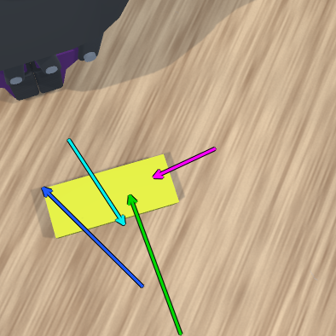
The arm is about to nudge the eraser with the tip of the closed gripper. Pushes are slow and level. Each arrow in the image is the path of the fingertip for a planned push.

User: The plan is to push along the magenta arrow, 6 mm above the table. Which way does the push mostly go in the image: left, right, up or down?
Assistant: left

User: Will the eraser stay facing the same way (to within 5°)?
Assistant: Yes.
